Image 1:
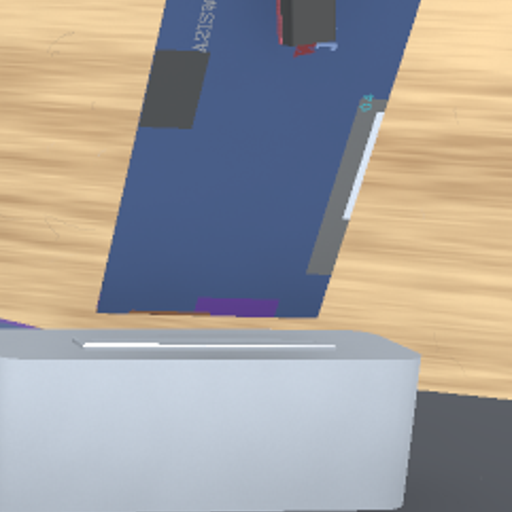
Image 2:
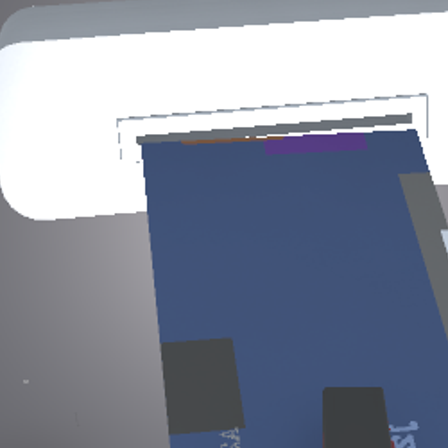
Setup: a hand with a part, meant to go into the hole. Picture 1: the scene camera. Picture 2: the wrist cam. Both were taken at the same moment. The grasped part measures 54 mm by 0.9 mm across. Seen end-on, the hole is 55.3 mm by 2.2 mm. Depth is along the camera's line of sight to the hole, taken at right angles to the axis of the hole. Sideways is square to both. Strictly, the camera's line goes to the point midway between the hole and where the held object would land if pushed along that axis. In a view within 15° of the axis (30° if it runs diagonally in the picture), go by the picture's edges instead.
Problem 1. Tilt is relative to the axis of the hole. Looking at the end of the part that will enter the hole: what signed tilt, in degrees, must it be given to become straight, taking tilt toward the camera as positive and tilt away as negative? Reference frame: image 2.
-23°

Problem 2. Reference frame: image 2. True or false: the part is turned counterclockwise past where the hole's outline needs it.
False

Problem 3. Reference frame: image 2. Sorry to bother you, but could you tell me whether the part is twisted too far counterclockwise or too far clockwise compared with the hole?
Clockwise
